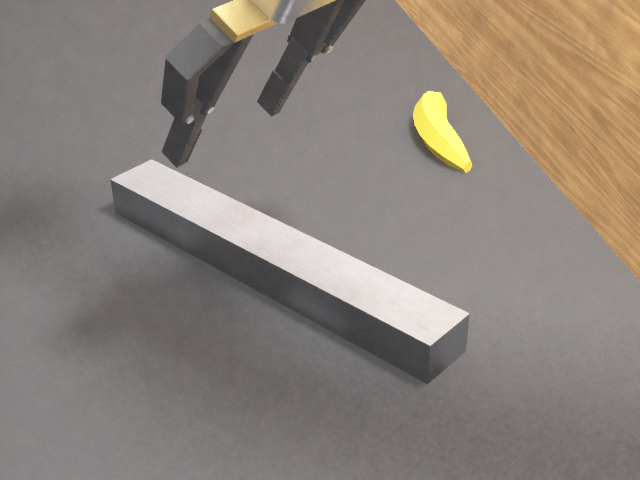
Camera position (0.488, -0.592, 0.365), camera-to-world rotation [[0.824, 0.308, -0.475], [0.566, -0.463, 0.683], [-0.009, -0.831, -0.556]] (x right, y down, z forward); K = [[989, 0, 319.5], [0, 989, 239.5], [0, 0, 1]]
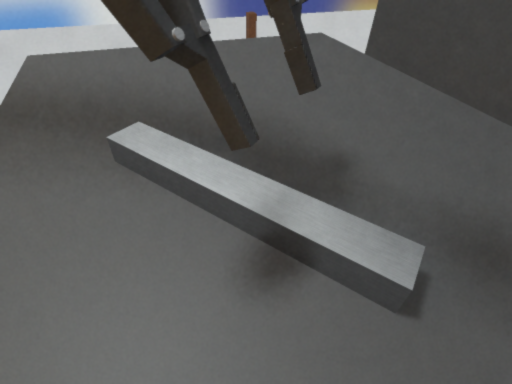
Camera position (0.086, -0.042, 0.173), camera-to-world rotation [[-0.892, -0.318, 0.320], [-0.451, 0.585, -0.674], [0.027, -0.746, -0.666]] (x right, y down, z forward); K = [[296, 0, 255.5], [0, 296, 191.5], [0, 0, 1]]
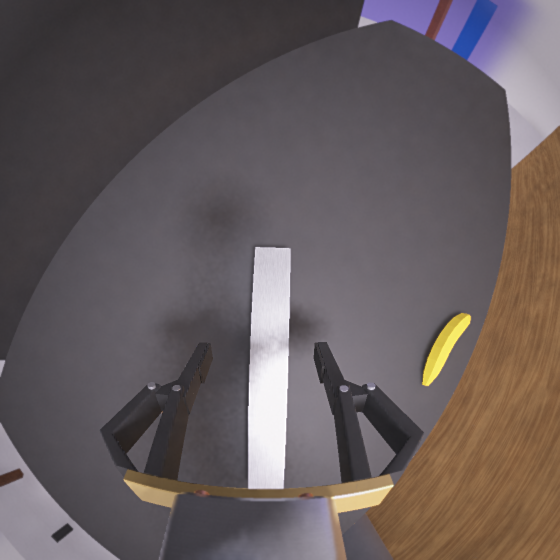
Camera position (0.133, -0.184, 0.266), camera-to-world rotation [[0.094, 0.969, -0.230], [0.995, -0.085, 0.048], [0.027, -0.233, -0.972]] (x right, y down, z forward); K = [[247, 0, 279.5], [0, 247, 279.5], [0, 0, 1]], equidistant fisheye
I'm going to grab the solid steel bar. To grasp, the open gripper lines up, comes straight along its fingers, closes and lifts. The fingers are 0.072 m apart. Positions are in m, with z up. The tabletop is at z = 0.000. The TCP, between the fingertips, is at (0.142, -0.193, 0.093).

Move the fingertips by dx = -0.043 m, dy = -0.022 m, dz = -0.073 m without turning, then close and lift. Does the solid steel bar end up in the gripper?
No.

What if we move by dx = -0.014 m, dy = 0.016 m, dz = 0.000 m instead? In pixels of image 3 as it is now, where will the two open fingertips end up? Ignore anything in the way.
(231, 330) and (333, 328)

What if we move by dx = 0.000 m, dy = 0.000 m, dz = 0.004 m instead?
(210, 351) and (314, 350)

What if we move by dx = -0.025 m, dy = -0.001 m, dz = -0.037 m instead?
(219, 319) and (303, 319)
